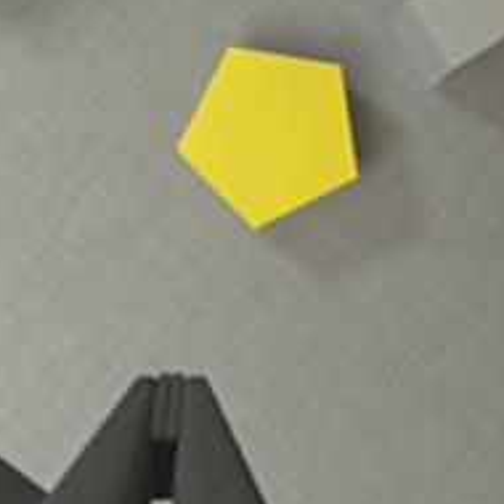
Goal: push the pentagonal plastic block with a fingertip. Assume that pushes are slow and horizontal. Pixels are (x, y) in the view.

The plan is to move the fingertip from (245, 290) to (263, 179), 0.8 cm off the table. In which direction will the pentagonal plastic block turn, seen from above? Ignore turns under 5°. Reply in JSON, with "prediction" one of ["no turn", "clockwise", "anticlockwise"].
{"prediction": "no turn"}
